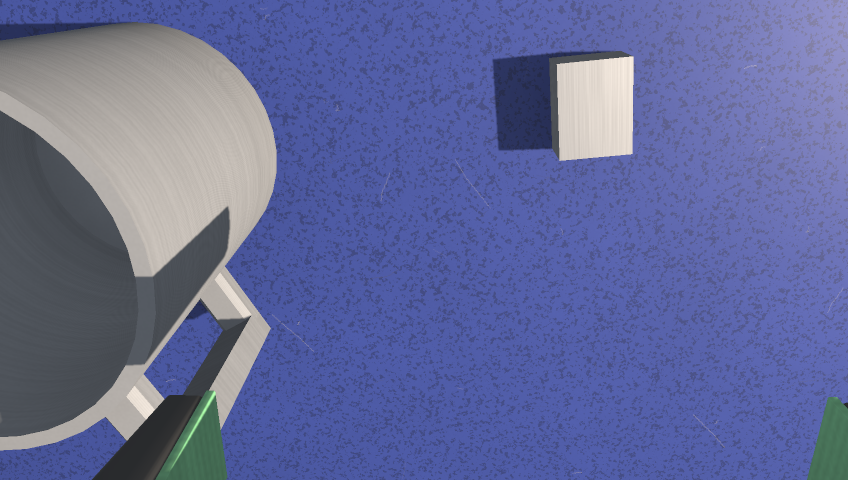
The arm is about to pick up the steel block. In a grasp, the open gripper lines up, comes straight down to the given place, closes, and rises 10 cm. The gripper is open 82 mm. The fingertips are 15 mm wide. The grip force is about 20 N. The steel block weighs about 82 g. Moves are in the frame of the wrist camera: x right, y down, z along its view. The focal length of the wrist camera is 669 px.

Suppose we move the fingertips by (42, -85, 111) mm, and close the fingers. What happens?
It's held firmly, and lifts cleanly.

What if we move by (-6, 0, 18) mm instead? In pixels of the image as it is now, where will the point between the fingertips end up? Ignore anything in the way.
(466, 405)

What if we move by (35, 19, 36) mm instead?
(670, 478)

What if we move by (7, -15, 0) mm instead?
(562, 328)

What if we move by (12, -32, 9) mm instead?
(584, 212)
